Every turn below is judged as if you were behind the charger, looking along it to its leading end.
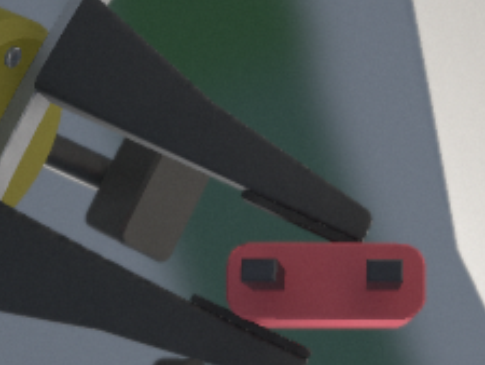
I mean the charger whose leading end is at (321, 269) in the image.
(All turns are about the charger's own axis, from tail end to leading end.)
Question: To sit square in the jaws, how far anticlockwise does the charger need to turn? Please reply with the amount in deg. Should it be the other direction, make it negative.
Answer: 25
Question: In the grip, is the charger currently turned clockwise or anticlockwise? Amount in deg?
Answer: 25° clockwise
